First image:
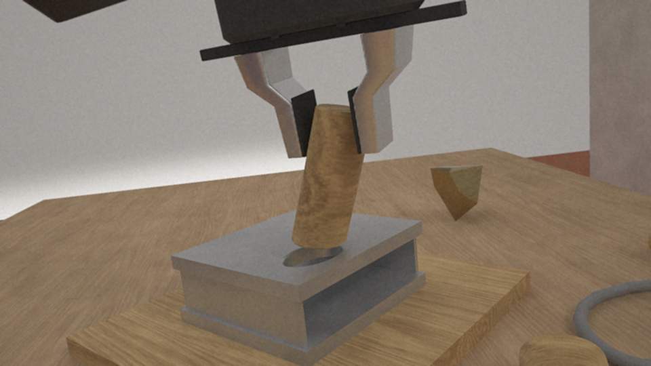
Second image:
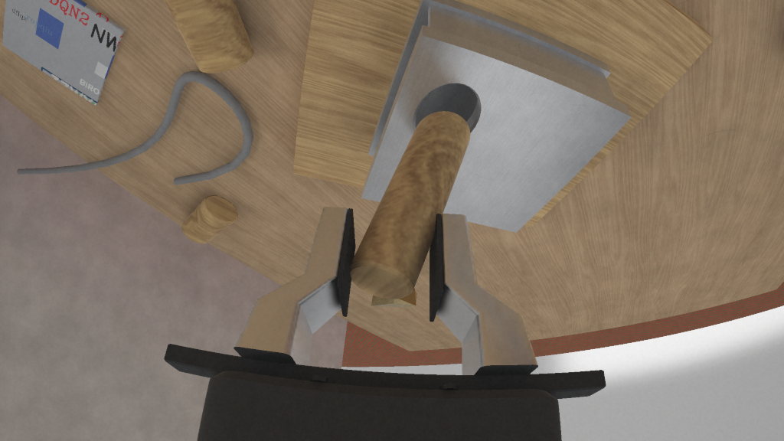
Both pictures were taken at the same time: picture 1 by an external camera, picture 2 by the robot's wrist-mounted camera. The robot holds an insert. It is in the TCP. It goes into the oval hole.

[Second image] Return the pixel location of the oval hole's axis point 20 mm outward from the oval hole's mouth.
(446, 152)
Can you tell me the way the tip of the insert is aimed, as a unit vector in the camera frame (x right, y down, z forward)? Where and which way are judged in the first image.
[-0.19, 0.95, 0.26]
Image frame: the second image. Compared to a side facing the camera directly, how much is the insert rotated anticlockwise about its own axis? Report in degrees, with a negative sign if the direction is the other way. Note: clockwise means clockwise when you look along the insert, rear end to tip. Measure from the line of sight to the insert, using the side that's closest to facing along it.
-9
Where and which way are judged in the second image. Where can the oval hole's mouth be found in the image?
(446, 118)
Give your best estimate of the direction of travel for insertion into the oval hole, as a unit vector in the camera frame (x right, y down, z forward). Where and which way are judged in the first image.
[0.10, 0.98, 0.19]
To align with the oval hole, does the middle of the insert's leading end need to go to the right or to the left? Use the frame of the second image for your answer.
Right
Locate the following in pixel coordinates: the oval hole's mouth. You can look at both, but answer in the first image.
(313, 253)
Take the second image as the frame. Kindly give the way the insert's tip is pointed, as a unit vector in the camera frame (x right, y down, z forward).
[0.37, -0.82, 0.44]
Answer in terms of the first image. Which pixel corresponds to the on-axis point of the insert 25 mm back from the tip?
(328, 195)
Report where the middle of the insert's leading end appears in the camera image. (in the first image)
(319, 240)
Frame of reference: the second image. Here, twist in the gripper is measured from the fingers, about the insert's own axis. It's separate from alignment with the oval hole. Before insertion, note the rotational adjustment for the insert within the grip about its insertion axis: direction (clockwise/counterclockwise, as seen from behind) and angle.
Counterclockwise, 17°
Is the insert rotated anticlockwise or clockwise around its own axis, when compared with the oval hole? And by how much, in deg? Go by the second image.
4° clockwise
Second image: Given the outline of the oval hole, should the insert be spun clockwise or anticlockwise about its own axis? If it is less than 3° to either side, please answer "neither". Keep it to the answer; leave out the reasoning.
Anticlockwise
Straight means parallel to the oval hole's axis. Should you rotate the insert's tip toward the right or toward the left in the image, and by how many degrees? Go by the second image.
Toward the left, 17°
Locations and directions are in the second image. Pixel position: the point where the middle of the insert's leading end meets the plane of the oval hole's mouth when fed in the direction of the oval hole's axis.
(441, 127)
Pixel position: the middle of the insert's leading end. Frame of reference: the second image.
(441, 136)
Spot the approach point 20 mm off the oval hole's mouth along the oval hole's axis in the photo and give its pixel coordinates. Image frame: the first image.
(309, 217)
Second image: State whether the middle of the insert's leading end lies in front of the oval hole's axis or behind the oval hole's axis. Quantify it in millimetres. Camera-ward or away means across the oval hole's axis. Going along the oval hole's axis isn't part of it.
5 mm behind
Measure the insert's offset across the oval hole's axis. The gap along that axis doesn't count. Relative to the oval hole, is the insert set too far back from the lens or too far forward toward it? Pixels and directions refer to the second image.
Too far back from the lens, 5 mm.
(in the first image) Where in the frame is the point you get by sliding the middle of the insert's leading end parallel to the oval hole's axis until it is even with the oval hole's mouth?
(320, 250)
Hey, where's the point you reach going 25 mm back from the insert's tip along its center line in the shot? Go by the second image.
(422, 180)
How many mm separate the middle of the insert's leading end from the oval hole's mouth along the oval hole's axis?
6 mm
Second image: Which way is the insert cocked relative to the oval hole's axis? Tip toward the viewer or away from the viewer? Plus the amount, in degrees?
1° toward
